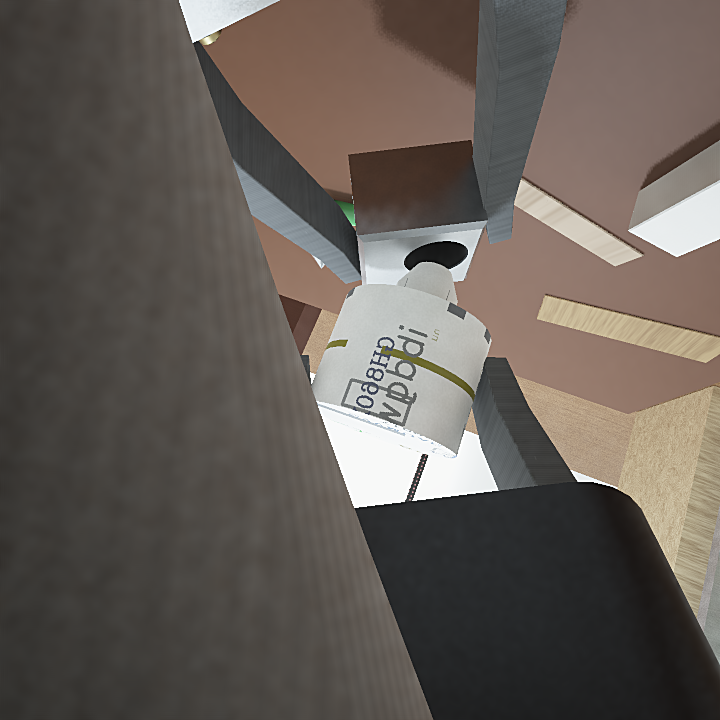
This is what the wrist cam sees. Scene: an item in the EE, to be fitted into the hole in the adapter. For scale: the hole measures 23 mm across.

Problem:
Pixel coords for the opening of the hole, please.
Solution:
[435, 258]
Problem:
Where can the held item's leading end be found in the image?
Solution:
[434, 272]
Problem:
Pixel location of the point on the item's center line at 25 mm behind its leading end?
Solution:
[412, 333]
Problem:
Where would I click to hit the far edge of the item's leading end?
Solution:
[435, 281]
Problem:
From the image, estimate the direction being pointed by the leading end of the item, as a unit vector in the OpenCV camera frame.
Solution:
[0.34, -0.91, 0.25]
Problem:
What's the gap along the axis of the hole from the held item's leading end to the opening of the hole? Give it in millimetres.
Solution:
7 mm
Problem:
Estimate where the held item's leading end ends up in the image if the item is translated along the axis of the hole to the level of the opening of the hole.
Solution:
[431, 256]
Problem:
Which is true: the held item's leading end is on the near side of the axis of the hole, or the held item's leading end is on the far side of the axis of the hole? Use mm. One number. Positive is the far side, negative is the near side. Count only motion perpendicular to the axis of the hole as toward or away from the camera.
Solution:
-3
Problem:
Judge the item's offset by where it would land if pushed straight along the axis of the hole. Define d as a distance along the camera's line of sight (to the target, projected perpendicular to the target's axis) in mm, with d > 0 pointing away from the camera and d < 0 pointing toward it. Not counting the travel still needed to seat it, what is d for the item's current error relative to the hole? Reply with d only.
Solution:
-3
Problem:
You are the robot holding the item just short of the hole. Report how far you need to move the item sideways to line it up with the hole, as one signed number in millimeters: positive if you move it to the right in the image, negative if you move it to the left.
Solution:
+1 mm
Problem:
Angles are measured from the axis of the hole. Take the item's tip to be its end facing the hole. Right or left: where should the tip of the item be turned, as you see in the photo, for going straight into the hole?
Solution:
left
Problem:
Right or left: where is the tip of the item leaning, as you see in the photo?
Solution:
right
